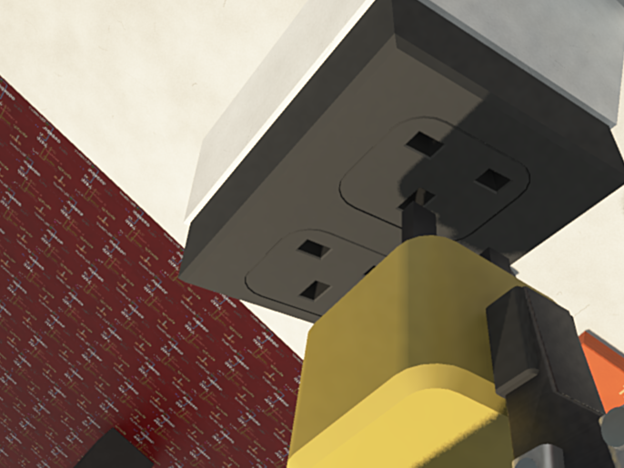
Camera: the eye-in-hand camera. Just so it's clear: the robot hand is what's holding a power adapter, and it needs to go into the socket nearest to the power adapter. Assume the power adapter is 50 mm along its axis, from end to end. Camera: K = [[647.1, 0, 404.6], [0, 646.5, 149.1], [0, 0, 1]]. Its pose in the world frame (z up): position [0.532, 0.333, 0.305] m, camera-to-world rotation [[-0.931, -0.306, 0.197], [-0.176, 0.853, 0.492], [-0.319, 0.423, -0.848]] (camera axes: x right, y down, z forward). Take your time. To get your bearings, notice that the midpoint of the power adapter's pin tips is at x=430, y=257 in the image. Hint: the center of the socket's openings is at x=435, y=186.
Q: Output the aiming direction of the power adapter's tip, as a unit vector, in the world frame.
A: [0.34, -0.10, -0.94]
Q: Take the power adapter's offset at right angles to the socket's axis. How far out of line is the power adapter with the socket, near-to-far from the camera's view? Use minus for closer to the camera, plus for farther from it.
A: +3.0 mm
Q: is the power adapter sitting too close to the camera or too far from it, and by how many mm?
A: too far from the camera, 3.0 mm
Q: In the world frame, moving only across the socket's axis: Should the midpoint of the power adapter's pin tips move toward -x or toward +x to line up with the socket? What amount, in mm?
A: -x, 2.4 mm
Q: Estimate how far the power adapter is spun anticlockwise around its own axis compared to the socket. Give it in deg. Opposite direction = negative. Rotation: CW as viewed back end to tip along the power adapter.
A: 0
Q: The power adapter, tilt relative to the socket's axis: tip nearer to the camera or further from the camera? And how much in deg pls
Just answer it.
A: Further, 9 degrees
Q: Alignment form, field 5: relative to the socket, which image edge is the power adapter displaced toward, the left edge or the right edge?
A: Left edge
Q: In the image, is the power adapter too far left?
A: Yes
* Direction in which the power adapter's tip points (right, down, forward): [0.00, -0.58, 0.81]
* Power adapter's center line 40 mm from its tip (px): x=436, y=416
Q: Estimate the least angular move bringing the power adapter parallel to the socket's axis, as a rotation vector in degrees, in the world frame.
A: [-8, -5, -2]
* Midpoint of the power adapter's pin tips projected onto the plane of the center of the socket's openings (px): x=423, y=195
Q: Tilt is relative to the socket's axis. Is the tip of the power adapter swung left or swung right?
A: It's swung right.
